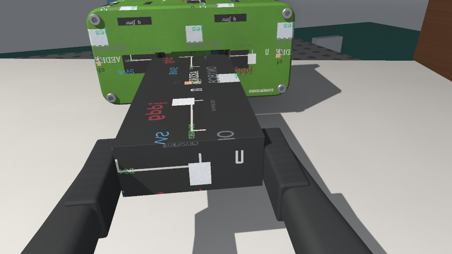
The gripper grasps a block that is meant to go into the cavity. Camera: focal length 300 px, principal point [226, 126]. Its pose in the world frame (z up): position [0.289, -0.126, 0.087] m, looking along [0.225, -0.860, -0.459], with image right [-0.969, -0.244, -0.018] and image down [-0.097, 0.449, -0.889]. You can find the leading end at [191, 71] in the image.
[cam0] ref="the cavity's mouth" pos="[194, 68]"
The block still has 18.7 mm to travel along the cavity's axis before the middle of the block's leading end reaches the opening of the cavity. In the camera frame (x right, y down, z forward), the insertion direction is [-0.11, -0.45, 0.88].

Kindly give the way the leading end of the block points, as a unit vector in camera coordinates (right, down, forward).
[-0.11, -0.45, 0.88]

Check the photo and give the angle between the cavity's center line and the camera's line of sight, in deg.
16 deg

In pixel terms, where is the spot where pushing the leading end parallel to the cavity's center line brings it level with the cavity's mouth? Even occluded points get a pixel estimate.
[191, 62]

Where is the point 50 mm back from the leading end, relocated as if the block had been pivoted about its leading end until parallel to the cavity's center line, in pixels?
[191, 111]

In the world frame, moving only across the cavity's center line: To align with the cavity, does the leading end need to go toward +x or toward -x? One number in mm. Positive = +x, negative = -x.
-1.2

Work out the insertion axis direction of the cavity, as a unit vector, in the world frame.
[0.35, -0.94, 0.00]

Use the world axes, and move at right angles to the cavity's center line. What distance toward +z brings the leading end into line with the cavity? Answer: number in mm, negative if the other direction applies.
-3.5

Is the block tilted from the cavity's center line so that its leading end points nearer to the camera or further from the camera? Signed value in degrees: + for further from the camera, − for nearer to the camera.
0

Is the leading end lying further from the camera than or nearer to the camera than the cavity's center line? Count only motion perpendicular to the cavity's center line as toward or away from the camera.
nearer

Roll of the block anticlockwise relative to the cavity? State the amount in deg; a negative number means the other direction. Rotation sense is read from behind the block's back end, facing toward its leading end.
0

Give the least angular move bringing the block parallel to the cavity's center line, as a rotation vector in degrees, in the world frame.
[0, 0, 0]
